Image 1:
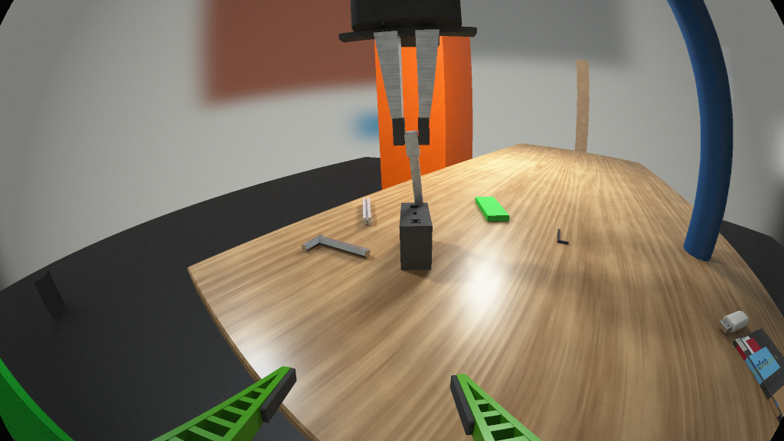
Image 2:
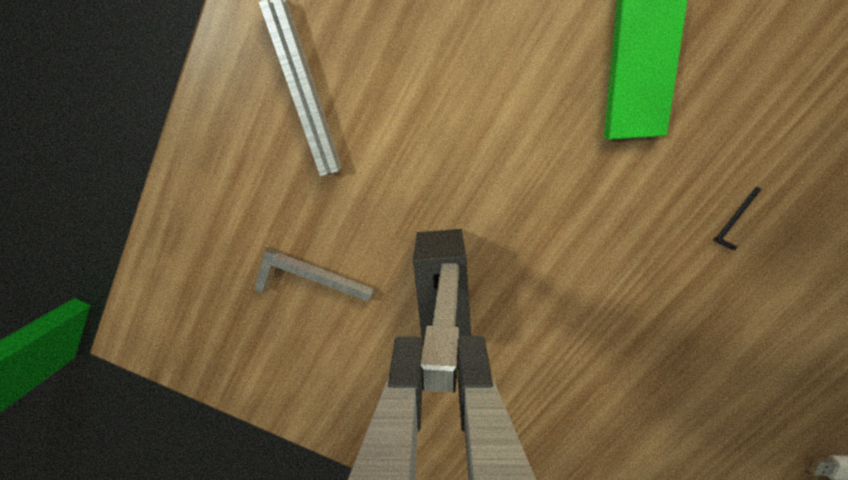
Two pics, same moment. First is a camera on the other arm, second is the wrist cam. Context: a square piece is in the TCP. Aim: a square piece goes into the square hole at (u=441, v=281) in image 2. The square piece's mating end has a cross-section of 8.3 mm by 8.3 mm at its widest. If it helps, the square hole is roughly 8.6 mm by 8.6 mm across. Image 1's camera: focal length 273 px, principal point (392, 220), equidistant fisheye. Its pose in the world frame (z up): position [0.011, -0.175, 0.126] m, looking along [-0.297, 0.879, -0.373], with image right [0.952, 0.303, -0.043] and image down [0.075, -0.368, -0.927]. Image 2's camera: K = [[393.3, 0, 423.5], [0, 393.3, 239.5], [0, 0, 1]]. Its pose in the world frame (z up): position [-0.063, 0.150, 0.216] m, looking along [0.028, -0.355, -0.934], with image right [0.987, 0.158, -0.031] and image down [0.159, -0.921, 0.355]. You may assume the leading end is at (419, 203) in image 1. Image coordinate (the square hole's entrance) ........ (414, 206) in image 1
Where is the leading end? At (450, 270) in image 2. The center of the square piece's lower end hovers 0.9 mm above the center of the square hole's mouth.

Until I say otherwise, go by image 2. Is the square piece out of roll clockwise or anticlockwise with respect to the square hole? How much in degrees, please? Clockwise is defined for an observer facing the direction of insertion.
Clockwise, 4 deg
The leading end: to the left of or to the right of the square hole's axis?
Right
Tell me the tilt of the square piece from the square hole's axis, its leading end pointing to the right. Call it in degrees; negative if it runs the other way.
5
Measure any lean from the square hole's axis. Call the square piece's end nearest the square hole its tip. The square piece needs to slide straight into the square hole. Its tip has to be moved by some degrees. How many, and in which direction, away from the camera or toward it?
6 degrees, away from the camera.
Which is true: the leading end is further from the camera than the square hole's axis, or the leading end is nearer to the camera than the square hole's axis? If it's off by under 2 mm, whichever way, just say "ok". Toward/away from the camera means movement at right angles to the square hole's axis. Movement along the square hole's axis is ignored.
Nearer
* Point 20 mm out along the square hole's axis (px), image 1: (414, 186)
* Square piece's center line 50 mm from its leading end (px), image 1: (413, 153)
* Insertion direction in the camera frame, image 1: [0.04, 0.93, 0.37]
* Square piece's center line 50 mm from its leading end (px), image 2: (442, 339)
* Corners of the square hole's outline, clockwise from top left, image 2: (432, 274), (449, 272), (450, 288), (433, 289)
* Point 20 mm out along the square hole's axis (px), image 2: (442, 301)
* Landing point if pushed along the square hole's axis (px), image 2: (449, 270)
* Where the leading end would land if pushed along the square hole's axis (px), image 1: (419, 204)
